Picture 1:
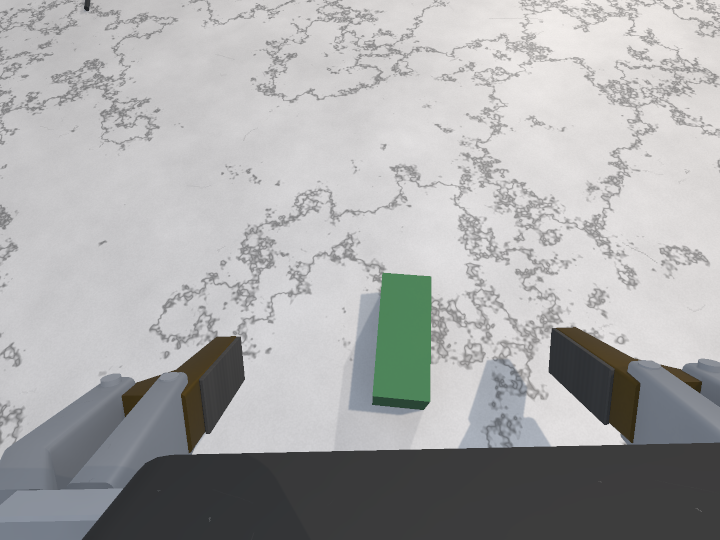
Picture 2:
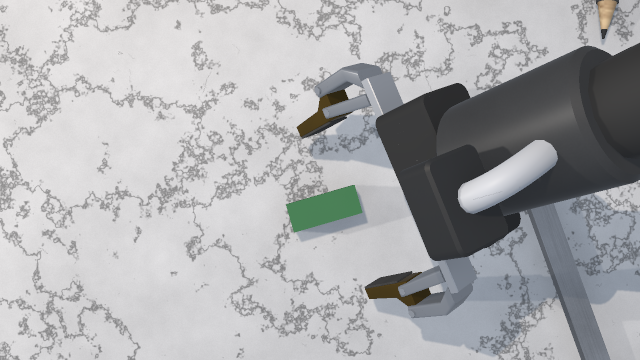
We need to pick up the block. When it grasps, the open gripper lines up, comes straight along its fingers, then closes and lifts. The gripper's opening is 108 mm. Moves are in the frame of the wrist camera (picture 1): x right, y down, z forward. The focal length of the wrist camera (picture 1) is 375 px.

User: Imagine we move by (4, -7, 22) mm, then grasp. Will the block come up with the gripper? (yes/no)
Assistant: yes

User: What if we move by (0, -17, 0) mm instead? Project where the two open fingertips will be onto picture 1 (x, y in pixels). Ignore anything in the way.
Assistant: (243, 310) and (549, 302)

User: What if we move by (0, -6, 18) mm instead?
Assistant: (257, 333) and (526, 326)
